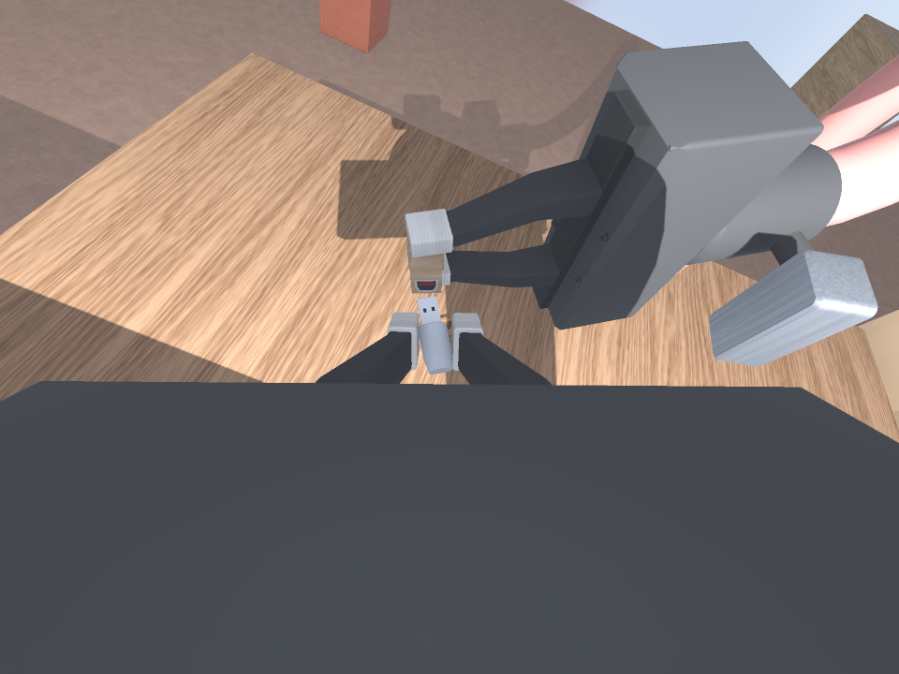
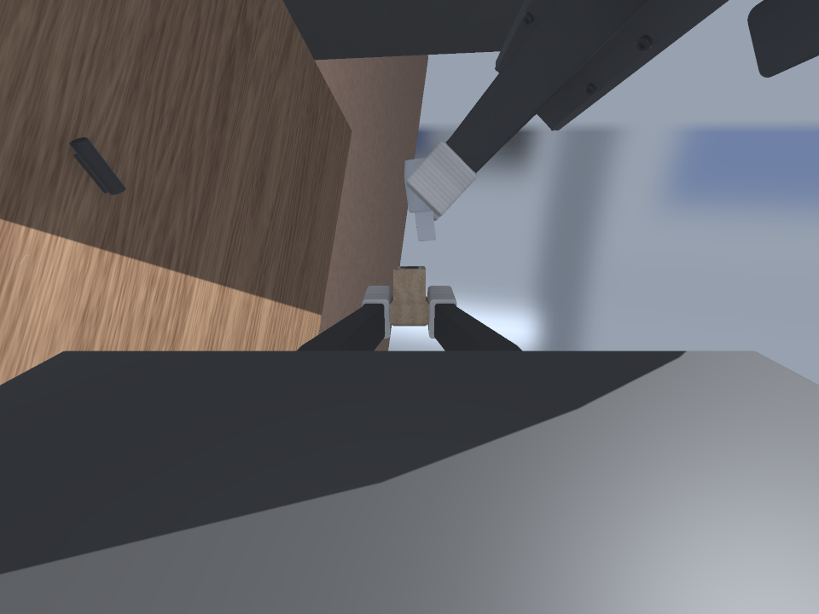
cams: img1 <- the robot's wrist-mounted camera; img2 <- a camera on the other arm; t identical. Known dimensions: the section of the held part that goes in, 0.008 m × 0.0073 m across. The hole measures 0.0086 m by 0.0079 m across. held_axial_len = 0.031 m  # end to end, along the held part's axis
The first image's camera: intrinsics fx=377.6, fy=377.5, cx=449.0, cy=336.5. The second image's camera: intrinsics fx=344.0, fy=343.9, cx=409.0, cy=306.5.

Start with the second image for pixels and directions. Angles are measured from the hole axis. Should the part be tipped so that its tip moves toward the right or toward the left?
Its tip should move toward the left.
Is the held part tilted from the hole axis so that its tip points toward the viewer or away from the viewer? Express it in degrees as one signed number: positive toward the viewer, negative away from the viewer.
-10
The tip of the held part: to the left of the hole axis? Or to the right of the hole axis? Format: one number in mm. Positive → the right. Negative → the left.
7
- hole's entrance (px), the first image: x=426, y=285
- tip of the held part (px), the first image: x=426, y=300
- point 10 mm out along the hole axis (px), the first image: x=426, y=304
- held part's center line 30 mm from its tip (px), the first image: x=440, y=367
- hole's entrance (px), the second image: x=409, y=267
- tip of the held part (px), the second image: x=426, y=239
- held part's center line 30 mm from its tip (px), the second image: x=417, y=162
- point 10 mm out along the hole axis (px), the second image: x=409, y=243
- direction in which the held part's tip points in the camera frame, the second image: [0.13, 0.92, 0.38]
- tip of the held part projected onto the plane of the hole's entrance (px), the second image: x=426, y=267
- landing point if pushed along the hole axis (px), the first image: x=426, y=276
